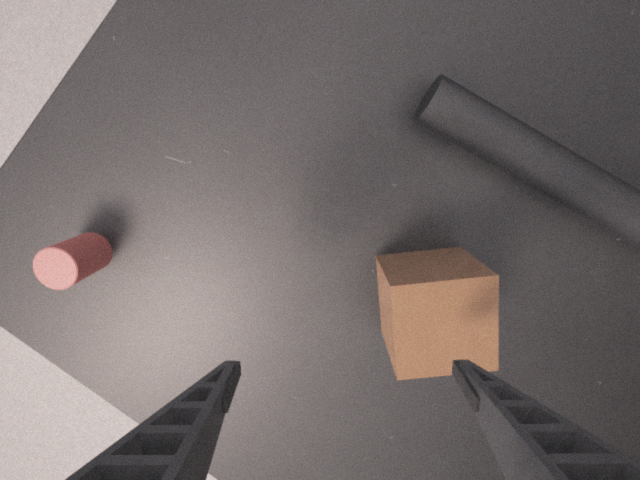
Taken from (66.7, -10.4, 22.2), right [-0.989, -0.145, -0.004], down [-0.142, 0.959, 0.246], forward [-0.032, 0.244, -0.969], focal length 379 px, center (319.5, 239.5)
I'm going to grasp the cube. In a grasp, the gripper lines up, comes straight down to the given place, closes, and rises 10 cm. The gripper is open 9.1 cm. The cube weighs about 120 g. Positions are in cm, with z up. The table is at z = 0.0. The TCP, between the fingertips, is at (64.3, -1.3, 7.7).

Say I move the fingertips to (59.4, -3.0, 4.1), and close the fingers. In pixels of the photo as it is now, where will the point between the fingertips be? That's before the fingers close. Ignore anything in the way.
(440, 311)

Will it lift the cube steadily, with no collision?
Yes.

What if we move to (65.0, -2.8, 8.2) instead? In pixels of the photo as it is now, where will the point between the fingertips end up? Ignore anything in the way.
(337, 340)

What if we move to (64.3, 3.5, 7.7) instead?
(329, 457)

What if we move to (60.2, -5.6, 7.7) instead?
(463, 287)

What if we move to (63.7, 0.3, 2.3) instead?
(345, 339)
